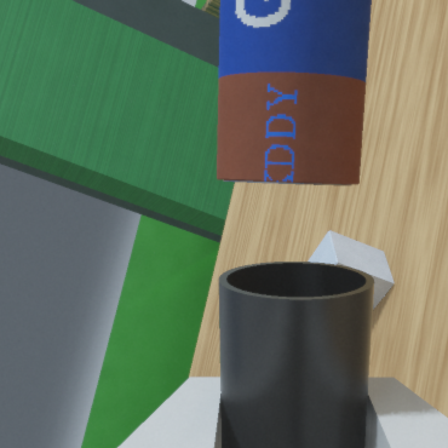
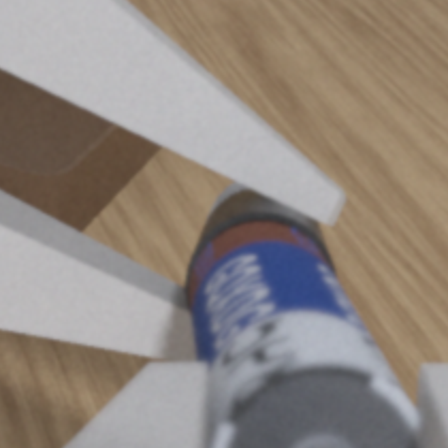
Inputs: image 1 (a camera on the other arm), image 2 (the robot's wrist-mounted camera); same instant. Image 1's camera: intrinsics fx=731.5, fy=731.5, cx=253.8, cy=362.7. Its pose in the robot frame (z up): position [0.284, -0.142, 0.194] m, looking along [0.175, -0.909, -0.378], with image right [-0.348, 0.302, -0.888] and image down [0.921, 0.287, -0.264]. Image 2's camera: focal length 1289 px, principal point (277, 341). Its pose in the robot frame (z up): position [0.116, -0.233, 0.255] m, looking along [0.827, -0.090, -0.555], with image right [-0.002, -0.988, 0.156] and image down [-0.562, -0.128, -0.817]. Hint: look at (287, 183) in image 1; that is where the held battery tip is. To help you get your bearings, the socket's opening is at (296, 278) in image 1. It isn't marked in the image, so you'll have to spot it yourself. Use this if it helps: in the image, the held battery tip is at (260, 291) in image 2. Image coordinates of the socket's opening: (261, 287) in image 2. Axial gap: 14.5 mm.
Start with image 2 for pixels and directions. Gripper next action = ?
Tilt the held battery's tail end 4.9 degrees left and 4.5 degrees up in the image, pivoting on its tip. Move the held battery 1.8 mm down in the image. Then push it straight in.
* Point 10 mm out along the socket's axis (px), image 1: (297, 213)
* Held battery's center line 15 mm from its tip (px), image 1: (292, 75)
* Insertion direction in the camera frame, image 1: [0.00, 0.94, 0.35]
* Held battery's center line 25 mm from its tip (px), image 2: (276, 339)
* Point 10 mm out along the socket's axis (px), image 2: (261, 298)
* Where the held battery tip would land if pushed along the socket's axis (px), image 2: (260, 276)
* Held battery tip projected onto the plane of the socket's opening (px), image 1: (286, 279)
